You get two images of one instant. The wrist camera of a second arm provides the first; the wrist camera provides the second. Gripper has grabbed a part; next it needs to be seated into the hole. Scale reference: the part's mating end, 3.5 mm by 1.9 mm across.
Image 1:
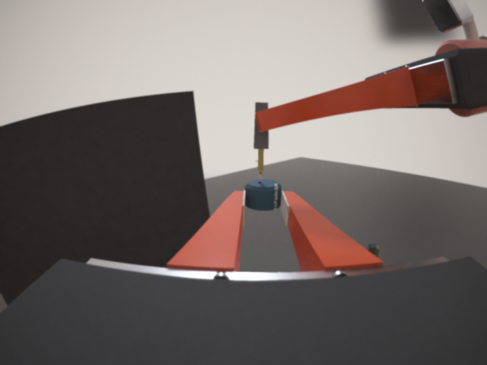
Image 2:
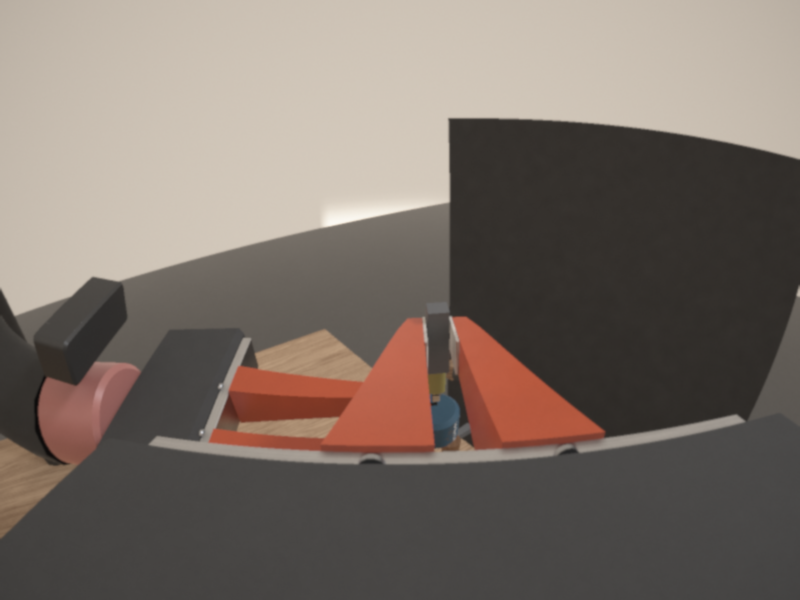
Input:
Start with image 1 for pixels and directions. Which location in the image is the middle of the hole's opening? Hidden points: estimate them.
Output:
[259, 182]
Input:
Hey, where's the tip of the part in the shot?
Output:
[260, 178]
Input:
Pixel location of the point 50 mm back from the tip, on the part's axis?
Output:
[261, 106]
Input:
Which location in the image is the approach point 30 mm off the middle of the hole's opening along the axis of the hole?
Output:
[260, 140]
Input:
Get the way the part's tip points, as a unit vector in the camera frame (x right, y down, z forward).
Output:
[0.00, 0.96, 0.26]
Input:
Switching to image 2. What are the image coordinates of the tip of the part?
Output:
[435, 400]
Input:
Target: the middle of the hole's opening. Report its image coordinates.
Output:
[433, 404]
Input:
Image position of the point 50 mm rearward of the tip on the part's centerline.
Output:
[437, 313]
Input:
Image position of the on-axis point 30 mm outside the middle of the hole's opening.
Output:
[434, 356]
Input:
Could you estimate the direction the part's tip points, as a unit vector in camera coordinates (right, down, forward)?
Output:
[0.04, 0.86, 0.51]
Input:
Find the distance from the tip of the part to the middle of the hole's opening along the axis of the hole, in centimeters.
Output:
0.29 cm
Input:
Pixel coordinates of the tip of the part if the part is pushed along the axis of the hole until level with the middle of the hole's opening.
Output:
[435, 404]
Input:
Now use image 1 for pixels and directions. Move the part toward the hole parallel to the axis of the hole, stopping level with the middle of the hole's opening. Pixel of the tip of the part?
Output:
[260, 182]
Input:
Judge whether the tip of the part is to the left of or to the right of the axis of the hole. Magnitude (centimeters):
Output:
right, 0.04 cm
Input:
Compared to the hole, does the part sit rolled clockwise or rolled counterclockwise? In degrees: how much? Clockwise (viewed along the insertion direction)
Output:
Hard to tell from this view: probably between 35° clockwise and 10° counterclockwise. I'd look again from closer, or from another side.
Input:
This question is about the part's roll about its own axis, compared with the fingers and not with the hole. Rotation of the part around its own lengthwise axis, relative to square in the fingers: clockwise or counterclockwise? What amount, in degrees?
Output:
Unclear from this view: somewhere between 14° clockwise and 32° counterclockwise. I'd look again from closer, or from another side.
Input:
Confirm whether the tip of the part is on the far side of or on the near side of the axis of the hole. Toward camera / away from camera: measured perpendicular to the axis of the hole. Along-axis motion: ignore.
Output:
far side
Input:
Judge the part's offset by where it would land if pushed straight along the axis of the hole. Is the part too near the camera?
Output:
No
